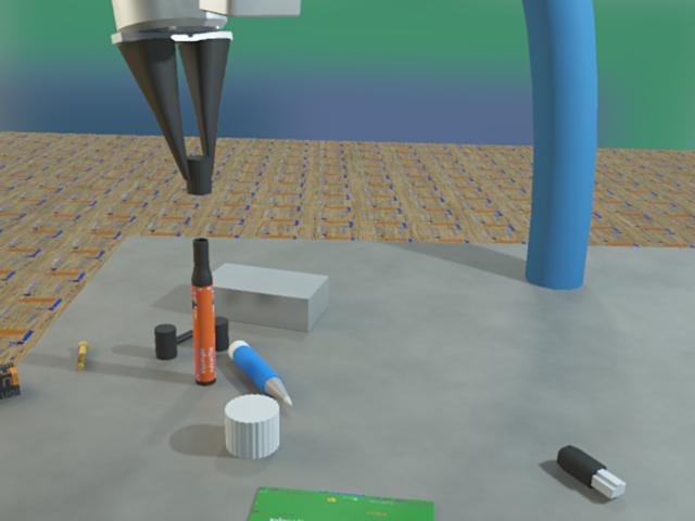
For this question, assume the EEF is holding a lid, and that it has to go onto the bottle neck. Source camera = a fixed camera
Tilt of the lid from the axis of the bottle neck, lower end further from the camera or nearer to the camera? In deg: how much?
0°
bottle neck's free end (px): (200, 240)
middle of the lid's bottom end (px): (199, 192)
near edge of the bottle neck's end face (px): (200, 242)
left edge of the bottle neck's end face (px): (192, 240)
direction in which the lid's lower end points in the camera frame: [-0.04, 0.94, 0.33]
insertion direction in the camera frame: [-0.03, 0.94, 0.33]
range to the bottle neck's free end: 52.2 cm
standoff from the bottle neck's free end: 35 mm
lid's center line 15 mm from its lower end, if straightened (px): (198, 170)
